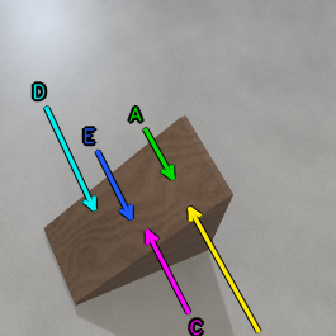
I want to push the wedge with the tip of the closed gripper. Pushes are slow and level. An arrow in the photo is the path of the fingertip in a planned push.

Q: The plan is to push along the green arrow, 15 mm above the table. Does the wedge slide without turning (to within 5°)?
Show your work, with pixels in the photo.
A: The push goes from (145, 129) to (172, 177).
In the photo, it goes mostly down.
The center of mass is at (147, 215).
The push's line passes right of the center of mass.
Pushing down, right of the center of mass, turns it clockwise.
Answer: No.
